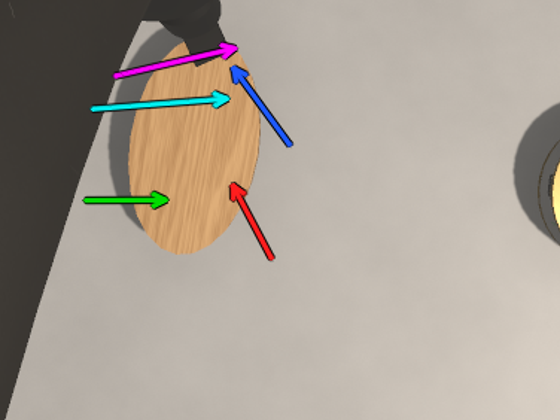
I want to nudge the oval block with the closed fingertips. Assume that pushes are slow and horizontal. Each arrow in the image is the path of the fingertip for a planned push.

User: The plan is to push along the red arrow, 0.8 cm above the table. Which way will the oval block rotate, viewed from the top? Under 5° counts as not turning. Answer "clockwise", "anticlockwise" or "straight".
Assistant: straight
